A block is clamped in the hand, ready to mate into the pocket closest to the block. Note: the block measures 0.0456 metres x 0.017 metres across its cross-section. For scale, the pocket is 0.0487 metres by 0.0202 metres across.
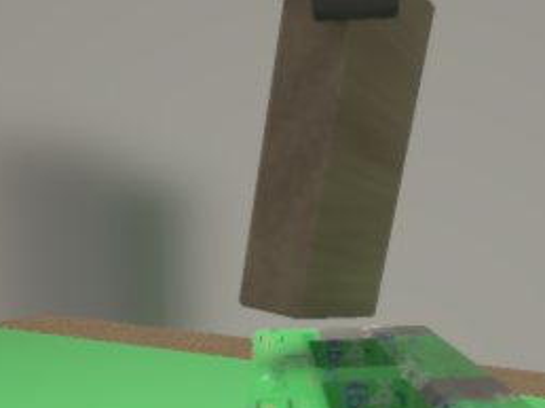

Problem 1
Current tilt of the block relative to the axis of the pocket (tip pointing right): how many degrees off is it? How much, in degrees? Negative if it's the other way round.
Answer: -12

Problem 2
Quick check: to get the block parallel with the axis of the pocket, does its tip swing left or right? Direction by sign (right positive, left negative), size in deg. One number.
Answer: +12

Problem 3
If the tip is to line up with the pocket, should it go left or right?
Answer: Right

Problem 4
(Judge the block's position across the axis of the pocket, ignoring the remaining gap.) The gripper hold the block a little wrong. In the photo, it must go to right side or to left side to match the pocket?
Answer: Right side

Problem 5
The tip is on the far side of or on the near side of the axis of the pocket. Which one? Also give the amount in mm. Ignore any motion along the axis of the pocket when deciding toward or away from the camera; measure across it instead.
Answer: Can't tell exactly from this view: probably between 8.0 mm to the near side and 5.0 mm to the far side. A closer look or another angle would help.

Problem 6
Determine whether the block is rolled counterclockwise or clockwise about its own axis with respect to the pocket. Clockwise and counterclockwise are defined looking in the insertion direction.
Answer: Clockwise

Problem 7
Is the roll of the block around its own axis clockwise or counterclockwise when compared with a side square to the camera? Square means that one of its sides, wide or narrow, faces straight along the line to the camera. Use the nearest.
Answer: Clockwise

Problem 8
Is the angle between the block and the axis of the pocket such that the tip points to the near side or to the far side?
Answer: Near side

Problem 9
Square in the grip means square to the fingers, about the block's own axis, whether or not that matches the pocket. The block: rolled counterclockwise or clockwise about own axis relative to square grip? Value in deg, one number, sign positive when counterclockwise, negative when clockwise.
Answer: -22

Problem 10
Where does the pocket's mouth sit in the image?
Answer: [349, 347]

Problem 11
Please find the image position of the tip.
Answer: [312, 311]

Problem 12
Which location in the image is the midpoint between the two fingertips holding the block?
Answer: [359, 57]

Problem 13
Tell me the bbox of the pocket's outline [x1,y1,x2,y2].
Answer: [307, 331, 402, 367]

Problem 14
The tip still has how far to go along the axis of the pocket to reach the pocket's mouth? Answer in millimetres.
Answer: 10.2 mm

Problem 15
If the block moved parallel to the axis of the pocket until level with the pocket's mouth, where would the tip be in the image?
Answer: [313, 351]

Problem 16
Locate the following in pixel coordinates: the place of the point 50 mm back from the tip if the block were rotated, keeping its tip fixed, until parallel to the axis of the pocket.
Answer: [305, 100]

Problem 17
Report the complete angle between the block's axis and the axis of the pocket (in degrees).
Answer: 12°
